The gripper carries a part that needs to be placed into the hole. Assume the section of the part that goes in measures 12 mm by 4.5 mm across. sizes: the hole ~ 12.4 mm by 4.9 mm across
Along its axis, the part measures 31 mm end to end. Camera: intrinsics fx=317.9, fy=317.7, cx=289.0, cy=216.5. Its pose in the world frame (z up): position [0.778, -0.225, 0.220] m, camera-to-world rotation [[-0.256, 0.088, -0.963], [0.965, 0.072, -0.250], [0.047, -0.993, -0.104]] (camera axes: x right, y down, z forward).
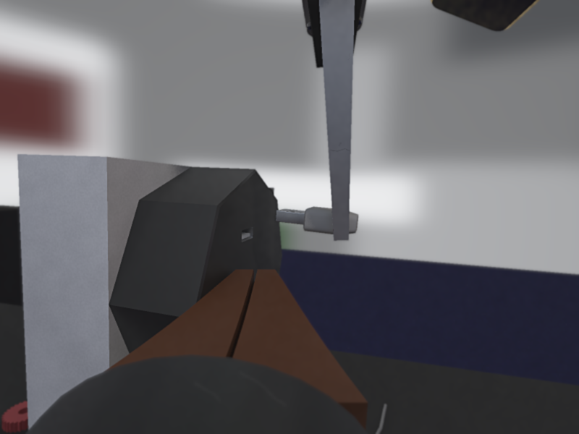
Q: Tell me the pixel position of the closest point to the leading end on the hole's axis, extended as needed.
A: (278, 237)

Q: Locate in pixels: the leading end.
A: (279, 214)

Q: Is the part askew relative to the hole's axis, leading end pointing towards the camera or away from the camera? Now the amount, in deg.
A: 0.4 deg towards

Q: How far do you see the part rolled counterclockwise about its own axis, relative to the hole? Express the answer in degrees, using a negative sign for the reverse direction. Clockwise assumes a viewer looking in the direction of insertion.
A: 0.0

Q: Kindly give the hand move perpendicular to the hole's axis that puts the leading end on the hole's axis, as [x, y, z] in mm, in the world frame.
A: [0.7, 0.0, -9.3]

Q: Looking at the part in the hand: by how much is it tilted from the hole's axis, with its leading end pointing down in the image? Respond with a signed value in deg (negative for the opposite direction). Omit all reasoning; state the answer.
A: -2.2

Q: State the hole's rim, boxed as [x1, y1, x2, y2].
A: [241, 226, 253, 242]

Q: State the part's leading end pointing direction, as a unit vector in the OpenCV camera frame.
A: [-0.96, -0.11, 0.25]

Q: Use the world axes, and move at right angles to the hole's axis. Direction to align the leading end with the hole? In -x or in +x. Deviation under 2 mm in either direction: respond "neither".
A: neither

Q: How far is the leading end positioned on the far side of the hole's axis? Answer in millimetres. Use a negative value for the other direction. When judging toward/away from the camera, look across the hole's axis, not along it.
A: -0.6

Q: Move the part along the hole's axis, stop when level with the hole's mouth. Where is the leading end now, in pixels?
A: (248, 212)

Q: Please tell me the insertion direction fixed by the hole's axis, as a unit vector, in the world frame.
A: [0.00, -1.00, 0.00]

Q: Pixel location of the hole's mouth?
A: (247, 234)

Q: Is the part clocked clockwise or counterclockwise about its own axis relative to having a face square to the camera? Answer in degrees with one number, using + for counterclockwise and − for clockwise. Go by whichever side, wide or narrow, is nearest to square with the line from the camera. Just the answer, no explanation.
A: 6.5

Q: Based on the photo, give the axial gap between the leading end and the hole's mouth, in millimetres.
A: 13.7

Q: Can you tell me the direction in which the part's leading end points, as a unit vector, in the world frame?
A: [0.00, -1.00, 0.04]
